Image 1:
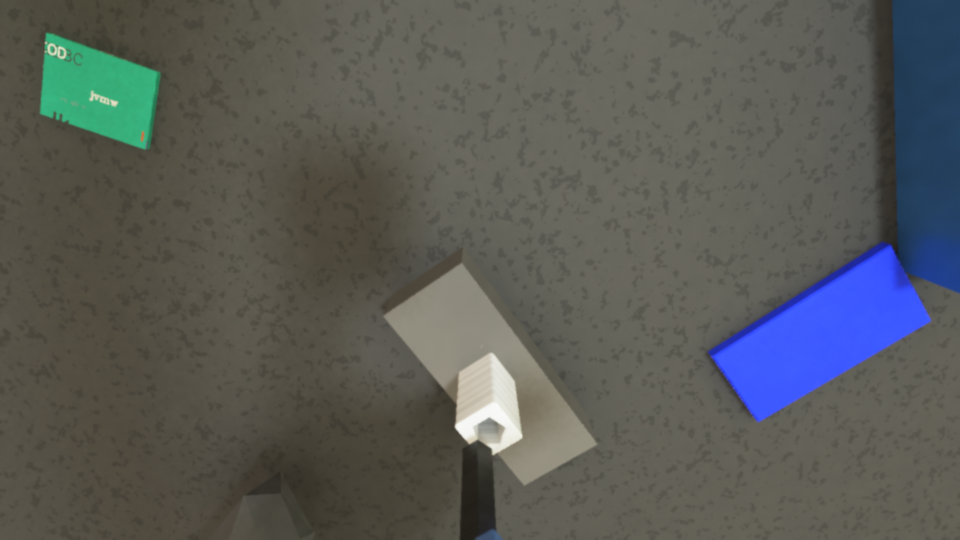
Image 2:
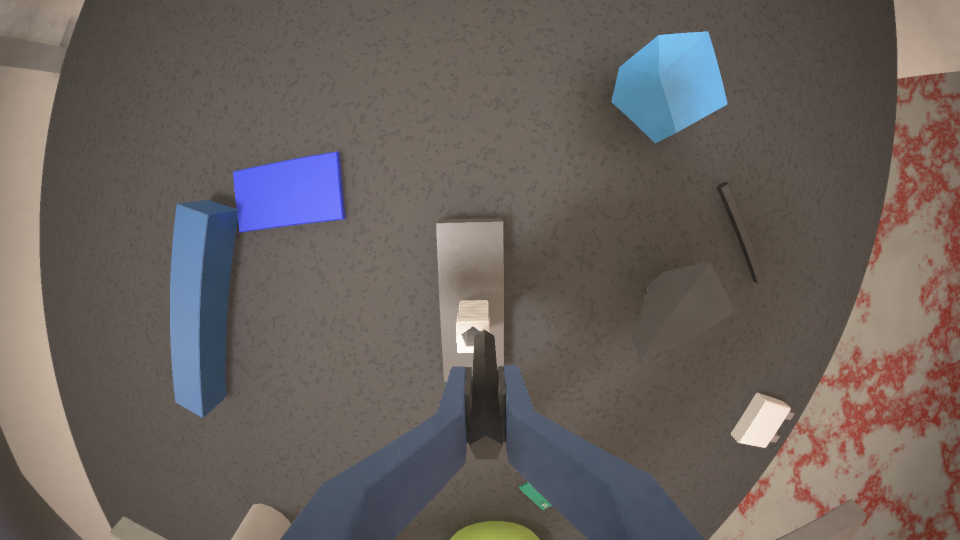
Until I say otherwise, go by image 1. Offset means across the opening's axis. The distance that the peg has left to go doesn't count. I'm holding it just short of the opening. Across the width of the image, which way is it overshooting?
To the left.

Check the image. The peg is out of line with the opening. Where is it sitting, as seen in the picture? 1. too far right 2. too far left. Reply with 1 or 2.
2

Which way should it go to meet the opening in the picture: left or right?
Right

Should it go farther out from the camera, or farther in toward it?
Farther in toward the camera, 3 mm.

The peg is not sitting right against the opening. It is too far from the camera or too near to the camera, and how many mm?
Too far from the camera, by 3 mm.
